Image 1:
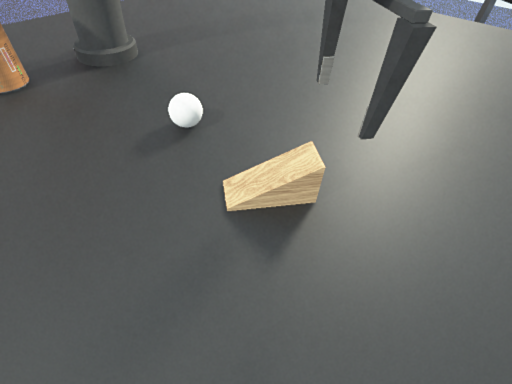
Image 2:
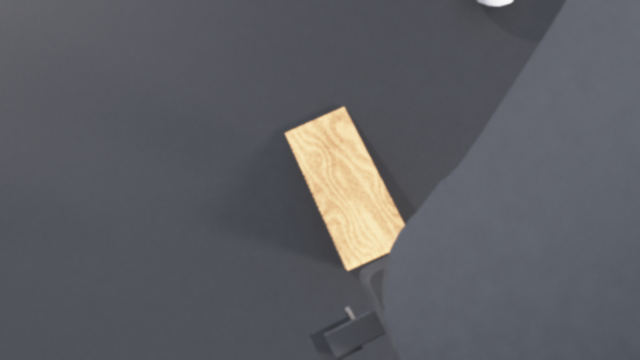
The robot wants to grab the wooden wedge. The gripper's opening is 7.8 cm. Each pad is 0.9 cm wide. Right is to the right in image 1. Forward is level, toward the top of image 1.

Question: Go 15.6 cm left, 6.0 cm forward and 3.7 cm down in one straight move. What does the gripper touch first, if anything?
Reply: Nothing
